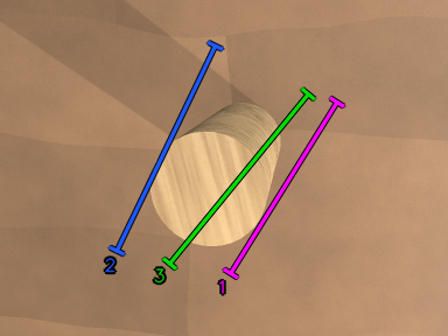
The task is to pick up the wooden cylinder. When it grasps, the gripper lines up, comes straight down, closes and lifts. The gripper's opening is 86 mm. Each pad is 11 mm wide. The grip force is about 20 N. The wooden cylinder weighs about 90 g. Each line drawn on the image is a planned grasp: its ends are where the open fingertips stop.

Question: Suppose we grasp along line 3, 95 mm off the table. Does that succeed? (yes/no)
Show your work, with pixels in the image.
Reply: Open fingertips: (169, 263) and (308, 94)
Way in: clear.
The fingers overlap it by 25 mm from their tips.
Width at the pads: 39 mm
Once gripped, the pads press on it about 5° from head-on.
Weight: about 90 g
Center of mass: (229, 160), 6 mm horizontally from the middle of where it's gripped
The pads can hold that.
Answer: yes
